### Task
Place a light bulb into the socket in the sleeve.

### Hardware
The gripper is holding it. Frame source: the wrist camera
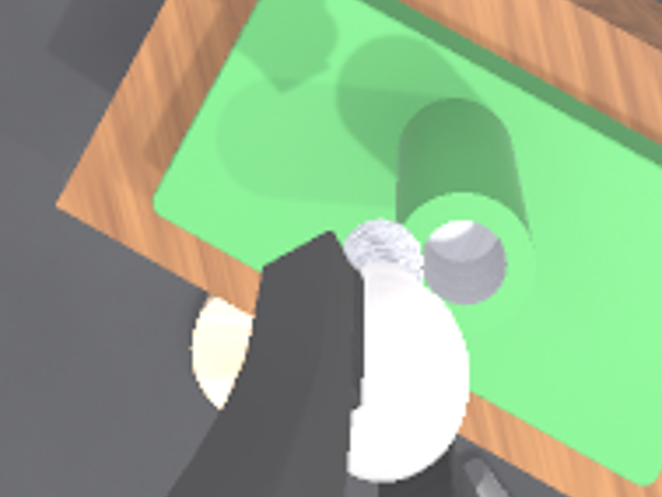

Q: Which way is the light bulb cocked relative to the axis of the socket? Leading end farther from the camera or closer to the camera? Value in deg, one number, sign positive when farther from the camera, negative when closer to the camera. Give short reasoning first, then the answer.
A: If it were straight, the light bulb would be seen about 30° from end-on
It's seen about 29° from end-on
Its rear end leans 30 - 29 = 1° closer to the camera, so its leading end points farther from the camera
=> 1
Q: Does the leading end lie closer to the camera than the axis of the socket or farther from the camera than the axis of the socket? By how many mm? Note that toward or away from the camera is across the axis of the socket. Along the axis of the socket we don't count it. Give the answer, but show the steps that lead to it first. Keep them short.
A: Leading end at (380, 257), socket at (464, 262)
Gap along the axis ≈ 11.4 mm
Pushed straight in, it lands at (383, 216)
Its miss has a component of 44.7 px closer to the camera
Scale that way ≈ 6.38 px/mm
Offset = 44.7 / 6.38 = 7.0 mm
=> 7.0 mm closer
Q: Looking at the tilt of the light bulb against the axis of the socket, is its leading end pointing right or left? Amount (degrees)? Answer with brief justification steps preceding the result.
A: Leading end at (380, 257)
30 mm back along its center line: (382, 399)
If it were straight, that would be at (370, 403)
The difference has a component of 11.9 px right
At about 8.63 px/mm, that's 11.9 / 8.63 = 1.4 mm
Its rear end leans asin(1.4 / 30) = 3° that way, so its leading end points left
=> 3° left
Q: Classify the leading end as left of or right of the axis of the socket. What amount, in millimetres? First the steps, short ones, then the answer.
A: Leading end at (380, 257), socket at (464, 262)
Gap along the axis ≈ 11.4 mm
Pushed straight in, it lands at (383, 216)
Its miss has a component of 80.6 px left
Scale that way ≈ 6.44 px/mm
Offset = 80.6 / 6.44 = 12.5 mm
=> 12.5 mm left
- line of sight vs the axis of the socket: 30°
